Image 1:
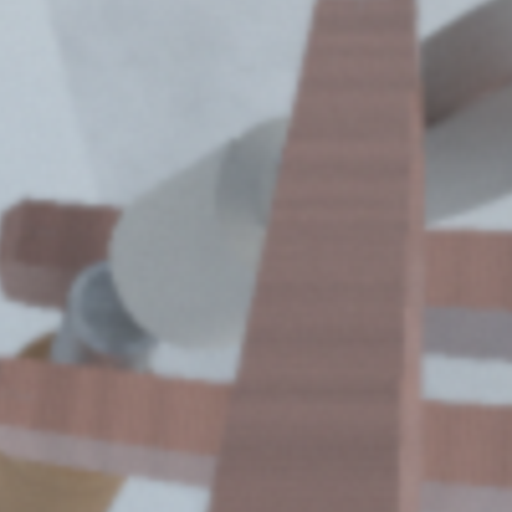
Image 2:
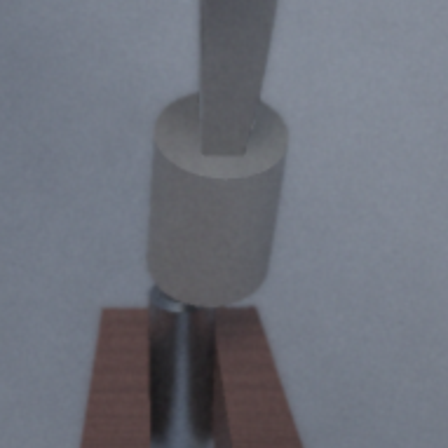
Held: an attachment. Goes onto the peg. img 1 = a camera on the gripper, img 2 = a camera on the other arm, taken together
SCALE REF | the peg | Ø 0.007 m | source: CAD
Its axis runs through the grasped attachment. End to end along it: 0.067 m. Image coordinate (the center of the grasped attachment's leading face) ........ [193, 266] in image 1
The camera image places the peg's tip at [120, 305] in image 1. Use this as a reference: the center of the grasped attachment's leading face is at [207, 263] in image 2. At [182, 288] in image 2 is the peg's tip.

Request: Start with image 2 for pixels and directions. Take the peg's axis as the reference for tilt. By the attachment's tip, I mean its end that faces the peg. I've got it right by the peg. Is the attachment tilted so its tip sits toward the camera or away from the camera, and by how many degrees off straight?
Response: Tip away from the camera, 17°
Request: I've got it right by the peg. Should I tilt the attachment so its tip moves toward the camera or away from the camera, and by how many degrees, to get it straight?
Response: Tip toward the camera, 17°
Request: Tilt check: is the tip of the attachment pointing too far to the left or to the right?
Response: left
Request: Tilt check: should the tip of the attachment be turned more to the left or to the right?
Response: right
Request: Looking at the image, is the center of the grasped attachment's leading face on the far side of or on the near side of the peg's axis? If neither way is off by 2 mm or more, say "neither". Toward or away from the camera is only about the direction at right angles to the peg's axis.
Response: near side
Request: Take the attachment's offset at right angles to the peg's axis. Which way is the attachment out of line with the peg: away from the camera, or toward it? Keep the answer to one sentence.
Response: It is out of line toward the camera.
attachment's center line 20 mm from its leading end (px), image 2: [224, 110]
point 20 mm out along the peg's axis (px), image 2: [185, 115]
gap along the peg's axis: 5.6 mm
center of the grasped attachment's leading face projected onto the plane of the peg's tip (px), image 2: [206, 309]
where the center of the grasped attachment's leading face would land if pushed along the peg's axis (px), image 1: [184, 284]
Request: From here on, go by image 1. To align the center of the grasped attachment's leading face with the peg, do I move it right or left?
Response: left
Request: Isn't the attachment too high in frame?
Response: Yes
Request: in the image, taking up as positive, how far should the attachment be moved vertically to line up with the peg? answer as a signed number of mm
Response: -1.9 mm
